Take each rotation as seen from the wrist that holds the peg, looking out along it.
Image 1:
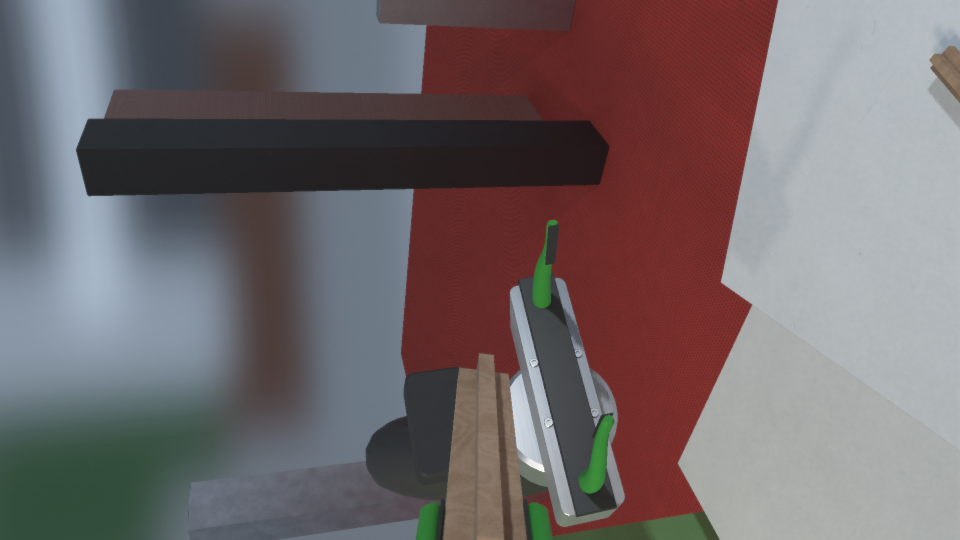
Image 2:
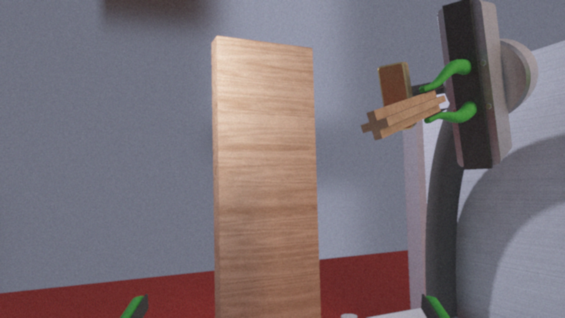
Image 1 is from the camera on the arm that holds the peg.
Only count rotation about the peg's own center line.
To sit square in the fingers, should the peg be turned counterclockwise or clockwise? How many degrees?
counterclockwise, 7.9 degrees
